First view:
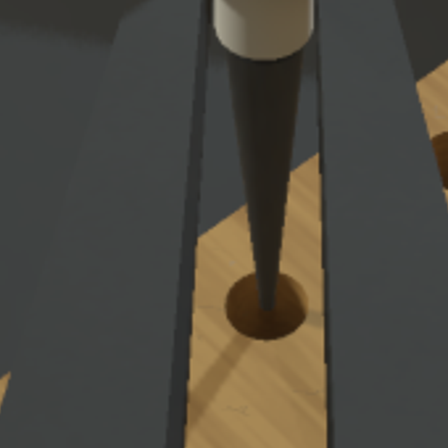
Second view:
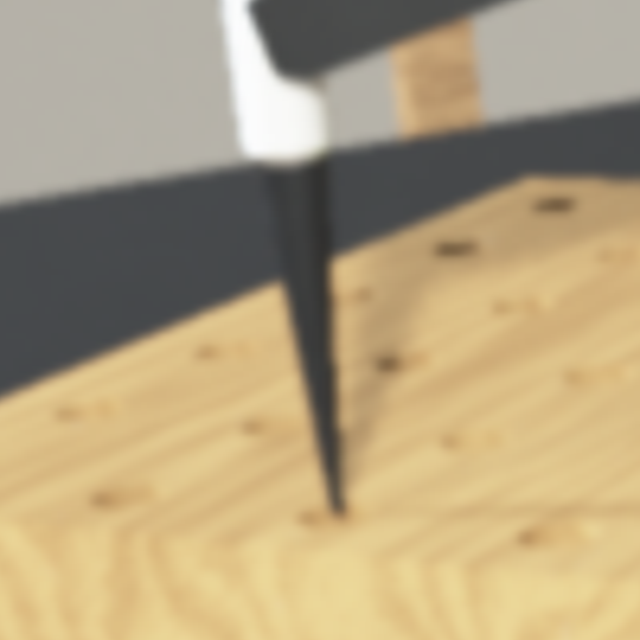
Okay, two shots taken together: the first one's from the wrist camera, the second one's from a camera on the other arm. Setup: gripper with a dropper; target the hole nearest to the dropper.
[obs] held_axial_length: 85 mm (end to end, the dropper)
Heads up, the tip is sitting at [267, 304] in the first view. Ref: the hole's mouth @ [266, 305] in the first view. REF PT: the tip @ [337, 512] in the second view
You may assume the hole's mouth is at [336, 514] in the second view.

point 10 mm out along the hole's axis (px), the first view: [265, 222]
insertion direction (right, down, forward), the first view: [0.00, 0.81, 0.59]
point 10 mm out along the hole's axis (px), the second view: [322, 401]
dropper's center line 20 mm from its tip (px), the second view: [307, 283]
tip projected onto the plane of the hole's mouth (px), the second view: [337, 514]
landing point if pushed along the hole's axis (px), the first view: [267, 306]
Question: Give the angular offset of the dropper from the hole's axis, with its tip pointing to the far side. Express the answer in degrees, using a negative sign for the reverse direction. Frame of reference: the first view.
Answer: 0.0
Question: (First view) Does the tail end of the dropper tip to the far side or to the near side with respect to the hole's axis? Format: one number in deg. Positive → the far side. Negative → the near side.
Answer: 0.0
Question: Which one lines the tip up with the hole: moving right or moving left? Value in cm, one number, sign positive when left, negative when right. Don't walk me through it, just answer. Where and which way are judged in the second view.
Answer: 0.01
